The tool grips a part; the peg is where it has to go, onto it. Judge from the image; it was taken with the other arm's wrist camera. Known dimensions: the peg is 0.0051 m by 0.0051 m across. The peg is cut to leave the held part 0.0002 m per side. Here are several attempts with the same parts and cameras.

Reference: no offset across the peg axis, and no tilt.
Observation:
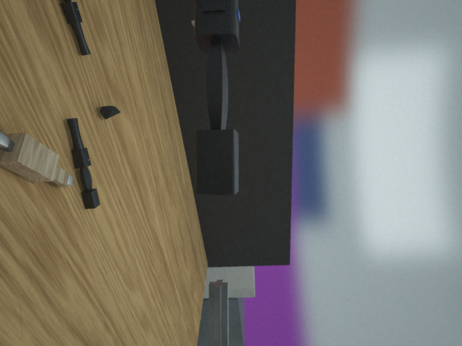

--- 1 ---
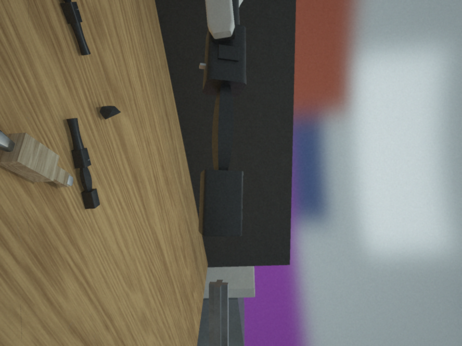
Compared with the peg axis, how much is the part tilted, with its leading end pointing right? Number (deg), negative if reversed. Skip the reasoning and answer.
-1.9
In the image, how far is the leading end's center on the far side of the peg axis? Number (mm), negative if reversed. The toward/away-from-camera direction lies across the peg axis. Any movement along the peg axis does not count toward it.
-1.5
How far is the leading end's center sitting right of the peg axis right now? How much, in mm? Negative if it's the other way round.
0.2
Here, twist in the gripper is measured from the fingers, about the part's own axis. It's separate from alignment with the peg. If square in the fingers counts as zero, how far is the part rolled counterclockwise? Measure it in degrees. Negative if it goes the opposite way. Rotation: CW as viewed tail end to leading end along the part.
19.4
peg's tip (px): x=218, y=283
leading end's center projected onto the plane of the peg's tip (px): x=219, y=285

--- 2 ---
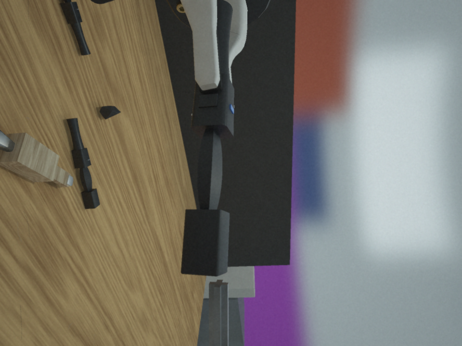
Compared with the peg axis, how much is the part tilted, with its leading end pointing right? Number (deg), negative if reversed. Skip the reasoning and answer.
-3.3
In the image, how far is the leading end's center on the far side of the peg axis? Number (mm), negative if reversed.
-0.8
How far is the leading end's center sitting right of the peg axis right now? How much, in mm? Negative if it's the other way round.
-3.7
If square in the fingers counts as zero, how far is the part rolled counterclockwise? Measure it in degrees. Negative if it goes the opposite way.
0.0
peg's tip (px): x=218, y=283
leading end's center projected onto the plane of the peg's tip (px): x=204, y=284

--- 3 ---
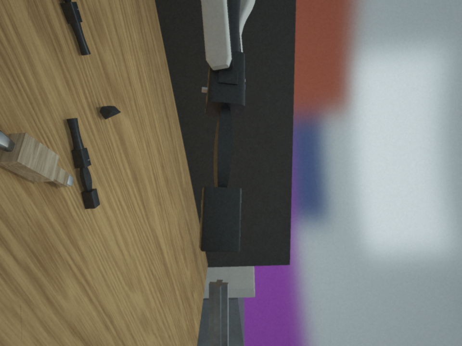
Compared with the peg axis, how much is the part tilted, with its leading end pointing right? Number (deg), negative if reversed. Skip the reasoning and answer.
-2.6
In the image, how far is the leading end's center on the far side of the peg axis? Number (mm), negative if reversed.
0.0
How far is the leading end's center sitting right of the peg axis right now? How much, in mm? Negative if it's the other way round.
0.0
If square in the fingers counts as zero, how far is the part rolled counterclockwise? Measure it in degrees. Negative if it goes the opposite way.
22.4
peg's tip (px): x=218, y=283
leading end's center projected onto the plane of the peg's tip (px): x=218, y=283

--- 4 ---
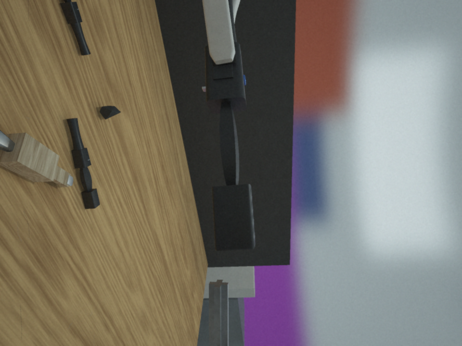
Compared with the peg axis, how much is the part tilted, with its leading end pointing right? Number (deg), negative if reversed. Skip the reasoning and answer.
3.4
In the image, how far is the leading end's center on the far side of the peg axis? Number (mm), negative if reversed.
-0.1
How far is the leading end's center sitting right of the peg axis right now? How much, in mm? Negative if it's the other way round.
4.9
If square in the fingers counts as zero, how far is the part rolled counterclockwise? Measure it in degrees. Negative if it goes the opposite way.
0.3
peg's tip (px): x=218, y=283
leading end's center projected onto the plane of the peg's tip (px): x=236, y=283

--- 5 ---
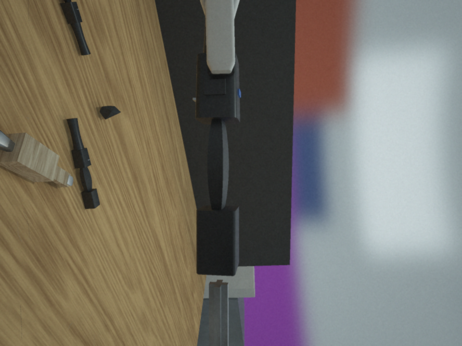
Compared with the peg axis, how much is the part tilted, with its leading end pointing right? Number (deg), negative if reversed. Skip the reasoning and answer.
-0.2
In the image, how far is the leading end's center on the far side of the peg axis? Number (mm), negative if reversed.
0.0
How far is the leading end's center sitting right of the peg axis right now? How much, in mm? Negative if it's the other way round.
0.0
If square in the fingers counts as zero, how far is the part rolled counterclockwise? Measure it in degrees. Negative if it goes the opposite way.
-8.4
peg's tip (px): x=218, y=283
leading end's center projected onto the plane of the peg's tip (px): x=218, y=283

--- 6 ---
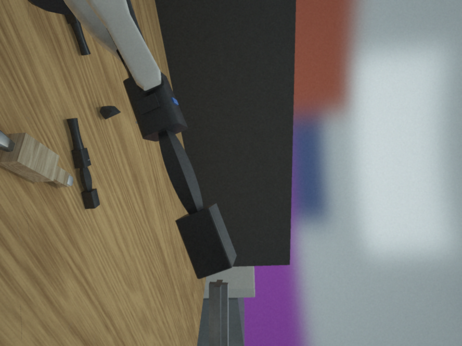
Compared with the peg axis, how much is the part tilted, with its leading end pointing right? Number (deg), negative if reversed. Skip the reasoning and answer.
21.0
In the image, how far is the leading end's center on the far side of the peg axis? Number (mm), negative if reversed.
1.4
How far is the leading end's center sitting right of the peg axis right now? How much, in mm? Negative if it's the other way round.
-0.1
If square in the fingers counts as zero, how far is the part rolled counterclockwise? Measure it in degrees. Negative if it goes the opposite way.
-18.5
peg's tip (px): x=218, y=283
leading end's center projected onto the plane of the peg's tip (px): x=218, y=281

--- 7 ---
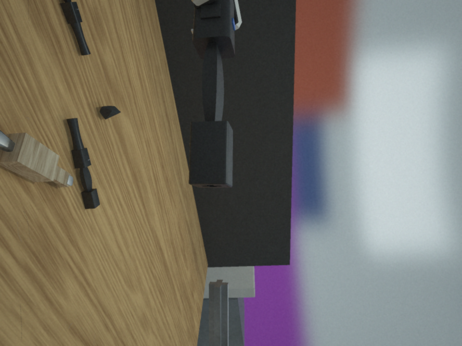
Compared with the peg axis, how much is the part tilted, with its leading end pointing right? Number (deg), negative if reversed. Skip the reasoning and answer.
-1.3
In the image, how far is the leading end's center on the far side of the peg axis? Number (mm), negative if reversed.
0.5
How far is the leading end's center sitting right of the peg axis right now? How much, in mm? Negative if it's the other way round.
-1.9
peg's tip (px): x=218, y=283
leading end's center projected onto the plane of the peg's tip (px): x=211, y=282
